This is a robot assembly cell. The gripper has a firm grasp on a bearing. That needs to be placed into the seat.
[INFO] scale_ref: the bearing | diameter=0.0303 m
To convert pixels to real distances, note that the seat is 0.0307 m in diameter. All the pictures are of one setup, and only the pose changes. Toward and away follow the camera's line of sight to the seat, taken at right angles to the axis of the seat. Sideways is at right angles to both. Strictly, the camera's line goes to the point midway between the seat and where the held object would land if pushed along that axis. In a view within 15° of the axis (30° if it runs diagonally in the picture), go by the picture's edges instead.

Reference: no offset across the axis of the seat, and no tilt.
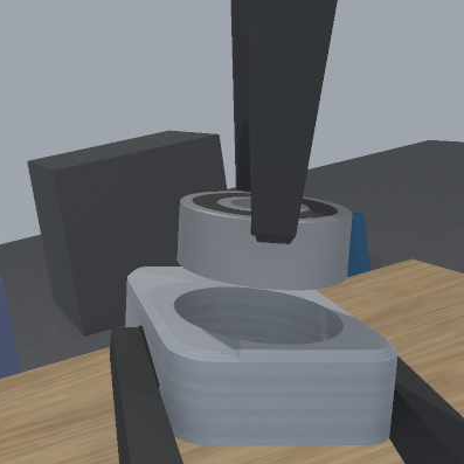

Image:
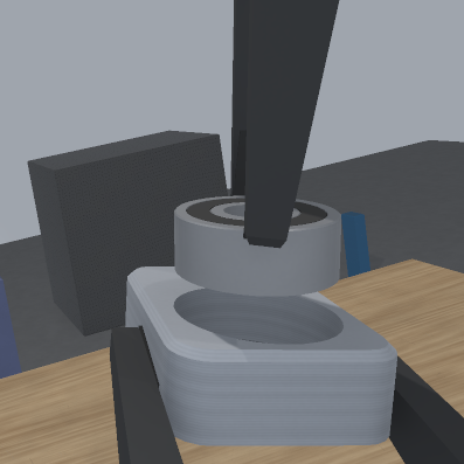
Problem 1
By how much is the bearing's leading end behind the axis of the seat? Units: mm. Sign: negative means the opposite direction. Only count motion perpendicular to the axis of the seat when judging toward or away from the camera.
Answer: 3.1
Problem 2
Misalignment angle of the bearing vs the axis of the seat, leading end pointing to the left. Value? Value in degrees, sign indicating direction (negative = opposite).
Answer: -3
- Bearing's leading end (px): (253, 269)

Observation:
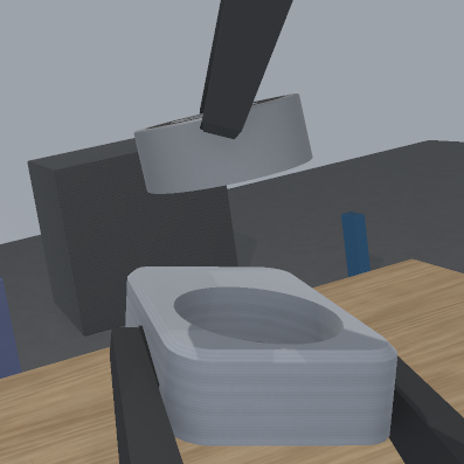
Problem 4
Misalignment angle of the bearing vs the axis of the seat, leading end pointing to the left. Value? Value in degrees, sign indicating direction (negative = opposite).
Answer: -15
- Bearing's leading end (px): (226, 173)

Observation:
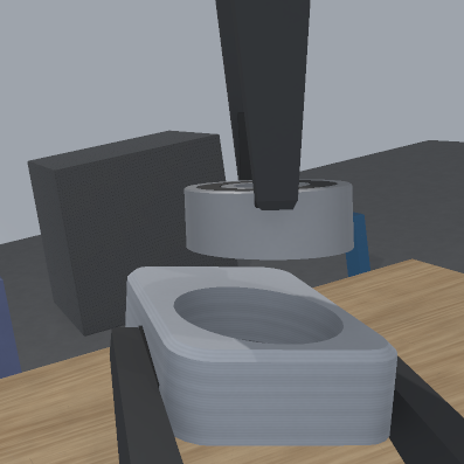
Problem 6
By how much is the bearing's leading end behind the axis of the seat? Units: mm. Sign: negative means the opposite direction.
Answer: 3.4
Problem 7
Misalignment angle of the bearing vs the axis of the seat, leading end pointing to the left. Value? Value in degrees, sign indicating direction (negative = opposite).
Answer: -6
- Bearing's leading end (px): (266, 245)

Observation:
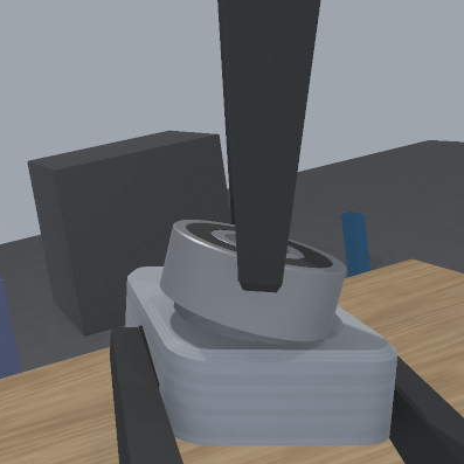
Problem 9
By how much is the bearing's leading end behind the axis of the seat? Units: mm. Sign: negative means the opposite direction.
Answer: -6.1
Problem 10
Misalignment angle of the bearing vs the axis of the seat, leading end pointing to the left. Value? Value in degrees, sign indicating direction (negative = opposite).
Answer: 10
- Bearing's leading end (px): (241, 304)

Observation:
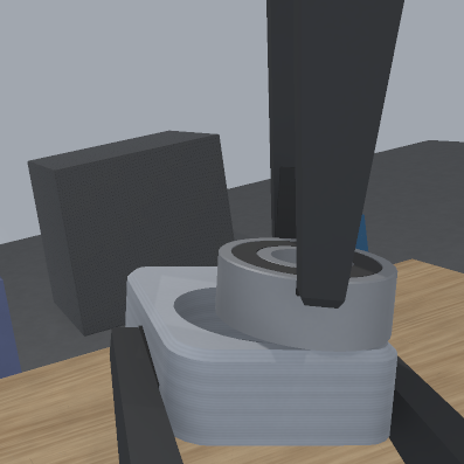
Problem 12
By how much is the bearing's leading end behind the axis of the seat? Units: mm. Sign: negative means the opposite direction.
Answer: -0.3
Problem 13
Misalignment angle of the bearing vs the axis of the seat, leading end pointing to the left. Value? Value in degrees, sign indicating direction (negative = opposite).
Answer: 0
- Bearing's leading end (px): (299, 317)

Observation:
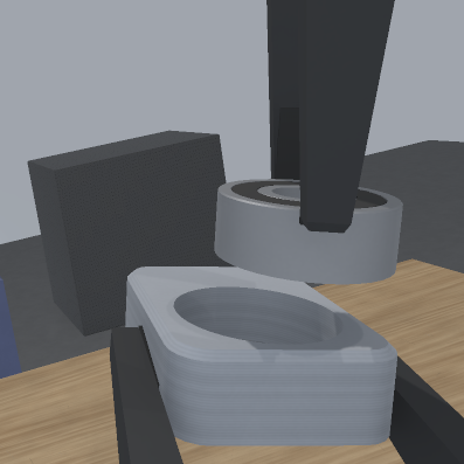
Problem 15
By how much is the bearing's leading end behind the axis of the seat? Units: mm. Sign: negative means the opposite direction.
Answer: -2.4
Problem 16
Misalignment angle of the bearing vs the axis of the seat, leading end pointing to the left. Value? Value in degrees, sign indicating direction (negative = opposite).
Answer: 0
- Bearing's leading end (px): (300, 256)

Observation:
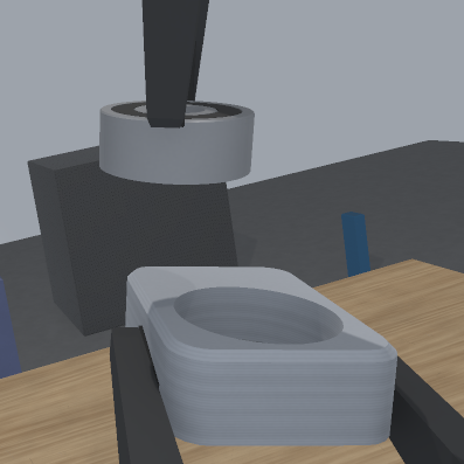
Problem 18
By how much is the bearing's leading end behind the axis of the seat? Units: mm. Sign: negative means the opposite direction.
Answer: 8.0
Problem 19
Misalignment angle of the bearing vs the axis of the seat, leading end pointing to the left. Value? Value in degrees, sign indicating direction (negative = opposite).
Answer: 0
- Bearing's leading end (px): (173, 166)
